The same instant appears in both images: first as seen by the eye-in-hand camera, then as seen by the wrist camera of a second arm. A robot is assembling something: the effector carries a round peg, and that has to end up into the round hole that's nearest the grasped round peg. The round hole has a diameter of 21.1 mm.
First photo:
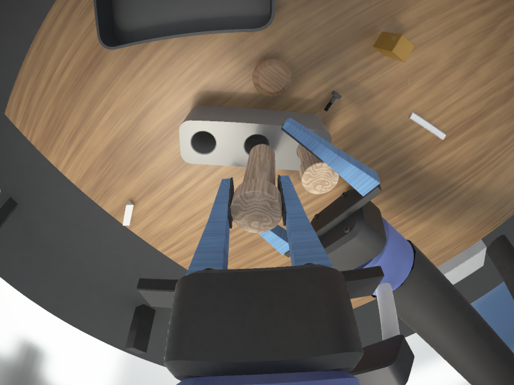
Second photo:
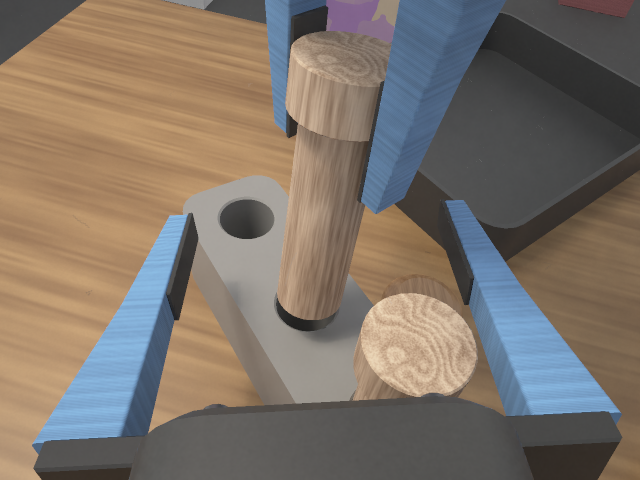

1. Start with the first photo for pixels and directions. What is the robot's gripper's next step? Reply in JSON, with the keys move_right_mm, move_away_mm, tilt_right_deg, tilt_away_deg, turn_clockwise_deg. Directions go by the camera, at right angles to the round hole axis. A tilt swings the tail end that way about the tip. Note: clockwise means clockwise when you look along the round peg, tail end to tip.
{"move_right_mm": -3.9, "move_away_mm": -3.4, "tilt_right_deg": 4, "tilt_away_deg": 7, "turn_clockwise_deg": 0}
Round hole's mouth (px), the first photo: (257, 146)
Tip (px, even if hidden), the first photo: (262, 155)
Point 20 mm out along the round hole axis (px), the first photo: (257, 157)
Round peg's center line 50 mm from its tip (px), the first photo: (259, 185)
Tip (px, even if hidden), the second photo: (308, 298)
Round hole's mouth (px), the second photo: (306, 303)
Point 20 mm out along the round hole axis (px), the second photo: (311, 267)
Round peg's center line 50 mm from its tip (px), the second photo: (332, 170)
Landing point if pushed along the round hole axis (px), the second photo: (306, 316)
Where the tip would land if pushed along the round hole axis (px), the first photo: (261, 149)
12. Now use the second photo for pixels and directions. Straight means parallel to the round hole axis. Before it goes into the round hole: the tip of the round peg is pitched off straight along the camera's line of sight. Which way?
Toward the lens
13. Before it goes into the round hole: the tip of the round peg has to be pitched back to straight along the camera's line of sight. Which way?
Away from the lens
